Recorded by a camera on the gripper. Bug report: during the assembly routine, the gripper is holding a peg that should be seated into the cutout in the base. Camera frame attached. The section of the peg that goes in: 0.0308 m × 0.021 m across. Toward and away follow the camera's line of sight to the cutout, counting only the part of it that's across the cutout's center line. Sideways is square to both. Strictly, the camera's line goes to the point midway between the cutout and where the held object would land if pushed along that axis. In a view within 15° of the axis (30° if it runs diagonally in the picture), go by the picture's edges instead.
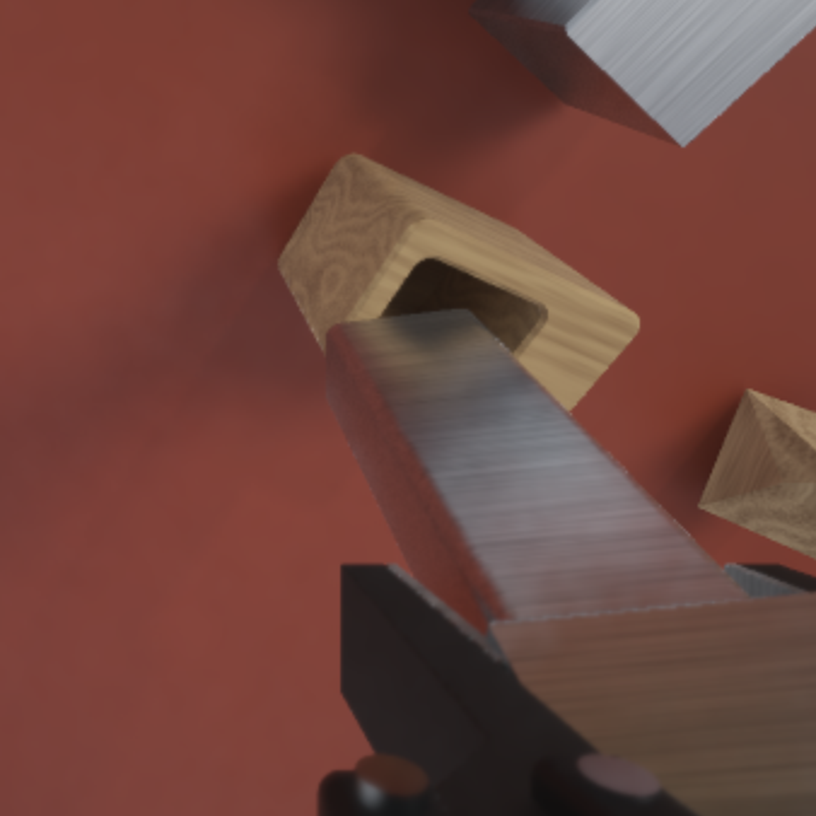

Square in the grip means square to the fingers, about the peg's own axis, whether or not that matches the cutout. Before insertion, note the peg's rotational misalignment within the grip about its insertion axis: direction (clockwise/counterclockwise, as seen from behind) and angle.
Counterclockwise, 8°
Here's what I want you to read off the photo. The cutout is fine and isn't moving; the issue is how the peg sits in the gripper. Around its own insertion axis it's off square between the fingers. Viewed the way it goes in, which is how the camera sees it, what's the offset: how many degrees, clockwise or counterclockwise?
8 degrees counterclockwise
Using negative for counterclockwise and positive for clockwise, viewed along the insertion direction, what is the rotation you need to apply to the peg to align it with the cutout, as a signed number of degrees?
+32°
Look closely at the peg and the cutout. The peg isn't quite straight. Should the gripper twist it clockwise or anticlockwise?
clockwise
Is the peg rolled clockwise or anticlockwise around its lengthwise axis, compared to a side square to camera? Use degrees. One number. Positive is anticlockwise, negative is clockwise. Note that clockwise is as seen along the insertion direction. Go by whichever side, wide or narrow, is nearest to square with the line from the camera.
-30
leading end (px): (397, 358)
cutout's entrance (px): (457, 326)
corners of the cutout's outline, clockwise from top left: (424, 254), (550, 311), (486, 391), (365, 340)
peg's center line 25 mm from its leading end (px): (444, 426)
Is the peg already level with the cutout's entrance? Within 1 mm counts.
yes
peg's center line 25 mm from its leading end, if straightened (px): (444, 426)
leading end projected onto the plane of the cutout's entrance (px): (397, 358)
